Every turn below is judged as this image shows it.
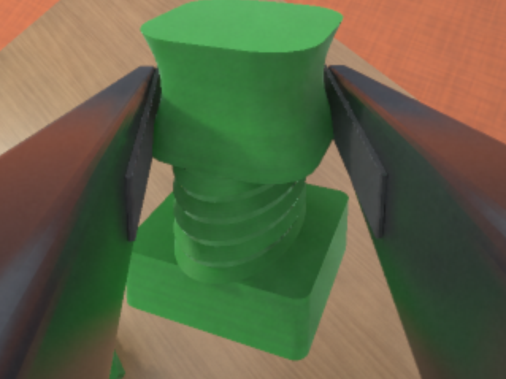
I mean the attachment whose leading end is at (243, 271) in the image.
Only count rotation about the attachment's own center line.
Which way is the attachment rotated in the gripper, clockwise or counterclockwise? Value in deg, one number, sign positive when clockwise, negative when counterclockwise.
24
